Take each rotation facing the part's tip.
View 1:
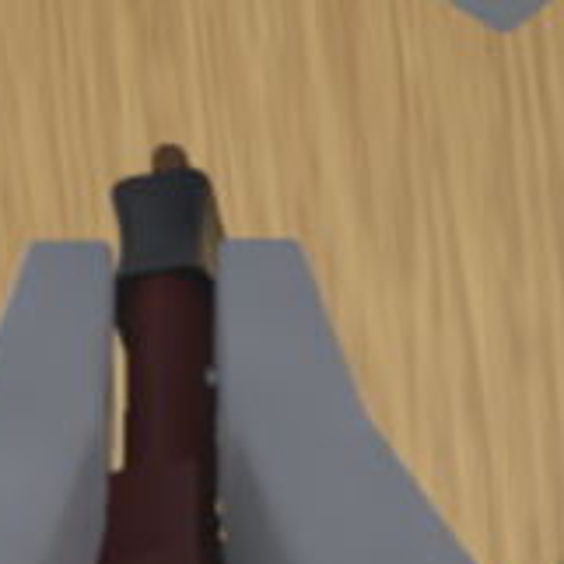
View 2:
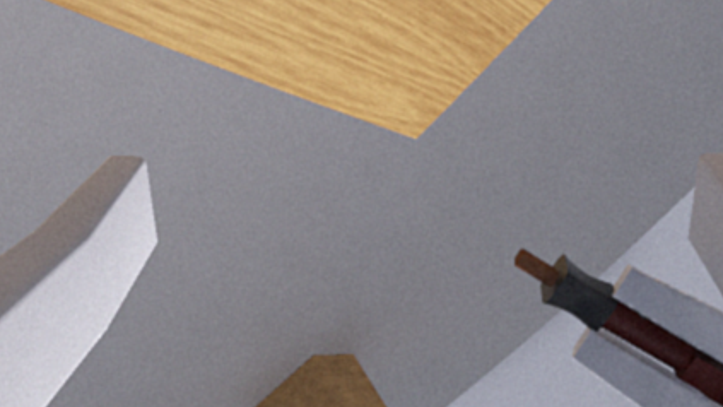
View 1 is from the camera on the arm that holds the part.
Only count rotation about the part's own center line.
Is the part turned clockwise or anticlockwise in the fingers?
Clockwise
